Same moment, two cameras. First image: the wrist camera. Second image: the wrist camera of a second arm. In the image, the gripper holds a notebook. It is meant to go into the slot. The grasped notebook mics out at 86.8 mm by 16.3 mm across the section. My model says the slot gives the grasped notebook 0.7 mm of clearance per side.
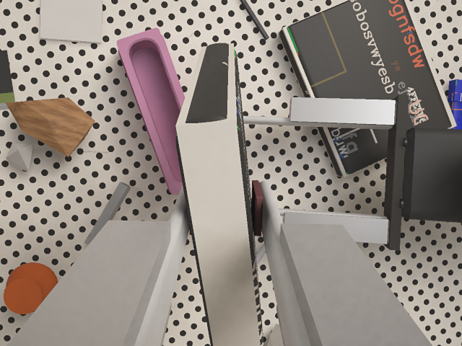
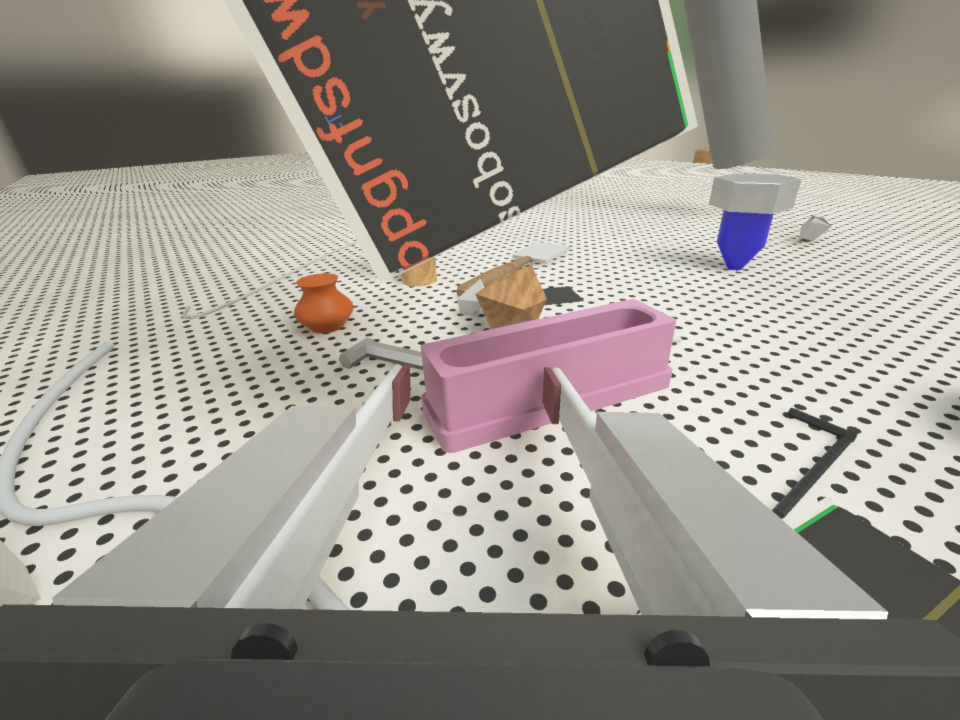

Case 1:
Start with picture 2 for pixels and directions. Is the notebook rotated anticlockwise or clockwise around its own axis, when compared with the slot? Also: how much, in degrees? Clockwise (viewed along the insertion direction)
Clockwise, 12 degrees
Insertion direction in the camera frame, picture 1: [-0.11, -0.06, 0.99]
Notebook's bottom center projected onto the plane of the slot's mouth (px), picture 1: (218, 135)
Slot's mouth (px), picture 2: (552, 332)
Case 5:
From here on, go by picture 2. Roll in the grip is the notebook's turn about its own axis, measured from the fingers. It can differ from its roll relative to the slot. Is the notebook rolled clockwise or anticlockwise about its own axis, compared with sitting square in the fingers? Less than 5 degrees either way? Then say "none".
Anticlockwise
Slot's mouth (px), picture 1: (165, 112)
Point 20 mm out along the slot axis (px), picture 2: (555, 281)
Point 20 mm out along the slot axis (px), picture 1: (164, 109)
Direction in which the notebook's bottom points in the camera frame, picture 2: [0.42, 0.83, 0.37]
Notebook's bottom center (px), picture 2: (532, 204)
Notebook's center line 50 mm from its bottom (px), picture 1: (227, 178)
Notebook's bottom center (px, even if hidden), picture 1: (228, 133)
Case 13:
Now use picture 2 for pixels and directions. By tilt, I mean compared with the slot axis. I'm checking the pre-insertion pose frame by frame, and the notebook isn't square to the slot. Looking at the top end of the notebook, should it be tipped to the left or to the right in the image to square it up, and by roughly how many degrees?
To the right, about 23°
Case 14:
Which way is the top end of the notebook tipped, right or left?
It's tipped left.
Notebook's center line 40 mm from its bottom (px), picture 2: (466, 33)
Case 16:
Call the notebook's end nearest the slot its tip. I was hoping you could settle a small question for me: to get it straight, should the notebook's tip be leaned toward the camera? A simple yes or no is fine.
No
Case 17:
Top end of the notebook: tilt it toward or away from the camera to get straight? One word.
toward
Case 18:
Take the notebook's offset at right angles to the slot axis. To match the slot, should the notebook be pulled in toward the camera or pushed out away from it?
Pushed out
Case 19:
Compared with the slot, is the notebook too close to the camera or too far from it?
Too close
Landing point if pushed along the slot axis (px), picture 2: (529, 378)
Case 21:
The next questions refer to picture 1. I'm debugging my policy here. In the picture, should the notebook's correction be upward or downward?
Upward
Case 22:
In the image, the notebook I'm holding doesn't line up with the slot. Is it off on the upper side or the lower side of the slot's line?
lower
